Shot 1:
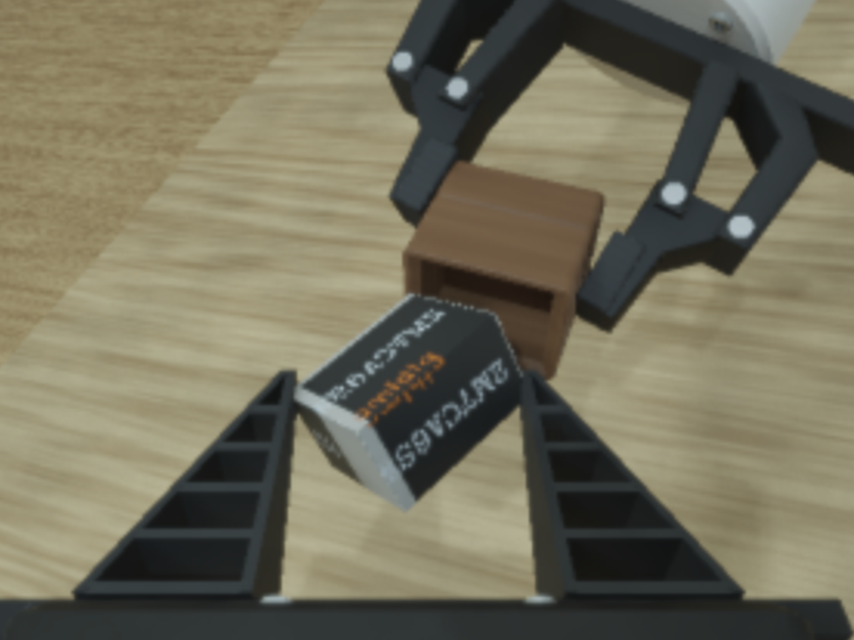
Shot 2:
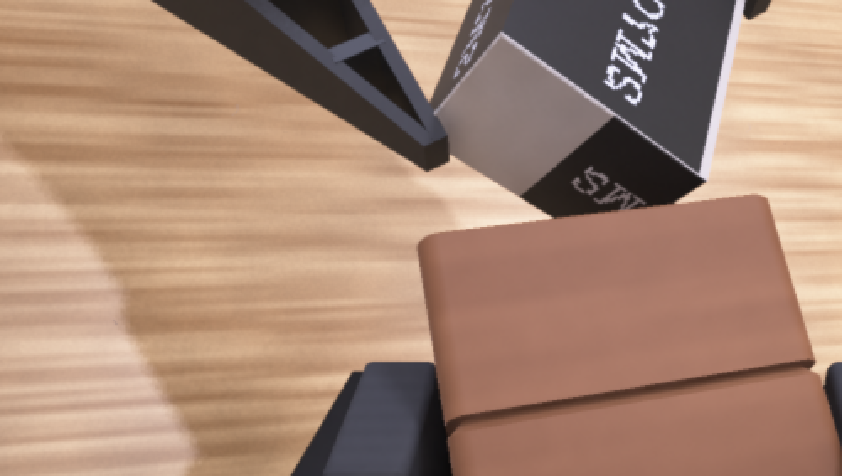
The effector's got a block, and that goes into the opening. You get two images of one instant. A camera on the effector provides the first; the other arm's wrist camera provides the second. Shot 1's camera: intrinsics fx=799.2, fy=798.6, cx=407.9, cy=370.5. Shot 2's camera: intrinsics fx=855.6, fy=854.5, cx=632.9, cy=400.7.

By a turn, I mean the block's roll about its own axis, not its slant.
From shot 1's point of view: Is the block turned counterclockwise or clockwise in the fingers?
Counterclockwise
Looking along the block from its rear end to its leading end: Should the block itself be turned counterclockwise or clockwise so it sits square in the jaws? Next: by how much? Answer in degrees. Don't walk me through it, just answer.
35° clockwise
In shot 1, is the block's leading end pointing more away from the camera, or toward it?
Away
